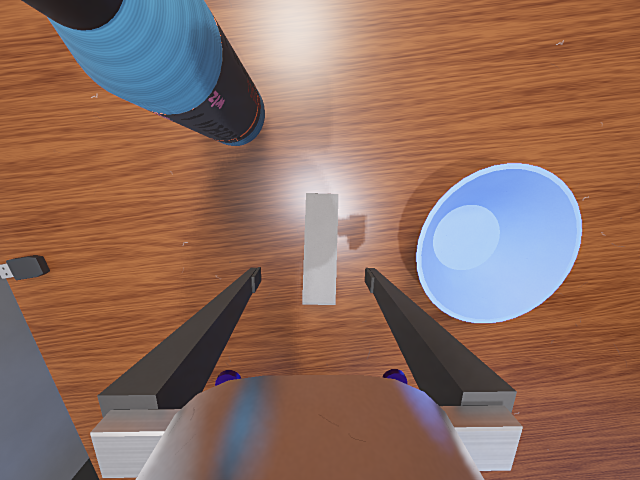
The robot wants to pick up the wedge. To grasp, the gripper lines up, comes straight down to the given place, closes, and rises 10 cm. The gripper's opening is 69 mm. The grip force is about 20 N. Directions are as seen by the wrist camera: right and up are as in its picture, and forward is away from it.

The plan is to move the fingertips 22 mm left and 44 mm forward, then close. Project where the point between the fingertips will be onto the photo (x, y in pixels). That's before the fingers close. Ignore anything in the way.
(288, 266)

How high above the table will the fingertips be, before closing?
12 mm

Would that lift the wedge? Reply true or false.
false
